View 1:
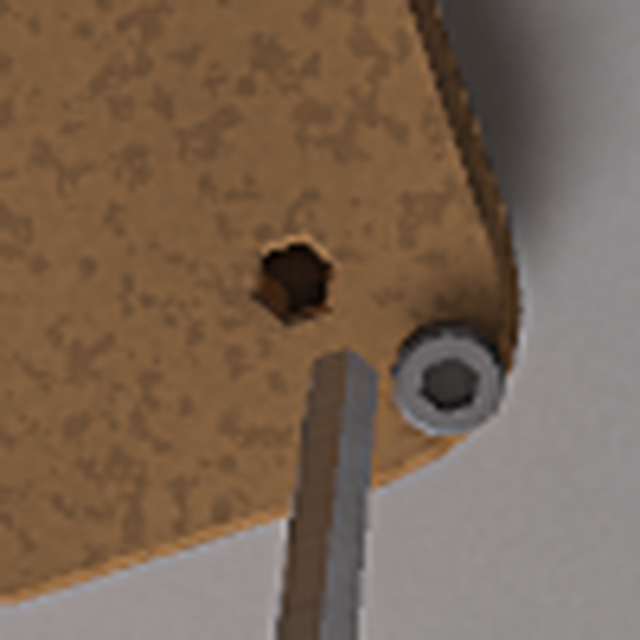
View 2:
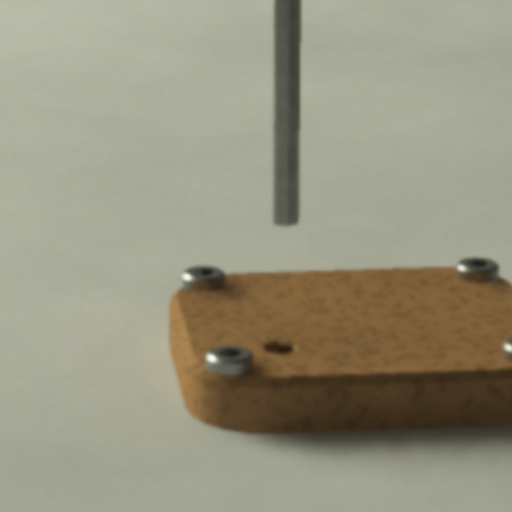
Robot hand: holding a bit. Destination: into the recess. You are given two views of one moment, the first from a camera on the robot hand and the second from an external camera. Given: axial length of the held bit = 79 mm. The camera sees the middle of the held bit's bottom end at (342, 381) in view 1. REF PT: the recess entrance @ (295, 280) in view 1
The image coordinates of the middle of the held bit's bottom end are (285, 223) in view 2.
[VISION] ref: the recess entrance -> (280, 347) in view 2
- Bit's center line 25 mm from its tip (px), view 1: (321, 583)
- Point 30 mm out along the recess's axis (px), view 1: (299, 477)
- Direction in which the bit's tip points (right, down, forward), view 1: [0.01, -0.45, 0.89]
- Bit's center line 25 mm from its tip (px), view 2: (286, 35)
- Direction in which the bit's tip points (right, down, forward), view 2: [0.01, 0.94, 0.33]
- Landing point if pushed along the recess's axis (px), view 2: (282, 353)
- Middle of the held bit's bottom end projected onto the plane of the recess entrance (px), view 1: (336, 267)
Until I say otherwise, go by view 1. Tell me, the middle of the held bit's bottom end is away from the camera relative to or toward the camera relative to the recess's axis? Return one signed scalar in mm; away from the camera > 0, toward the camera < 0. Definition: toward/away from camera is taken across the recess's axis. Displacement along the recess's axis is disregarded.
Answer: -0.6
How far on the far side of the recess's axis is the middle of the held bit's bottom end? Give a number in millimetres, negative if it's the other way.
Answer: -0.6
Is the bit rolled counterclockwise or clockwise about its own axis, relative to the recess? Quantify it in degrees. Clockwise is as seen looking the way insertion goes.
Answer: 0°
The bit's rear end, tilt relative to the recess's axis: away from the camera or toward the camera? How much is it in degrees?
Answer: Away, 1°
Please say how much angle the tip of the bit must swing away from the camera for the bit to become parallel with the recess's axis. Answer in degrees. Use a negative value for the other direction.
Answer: 1
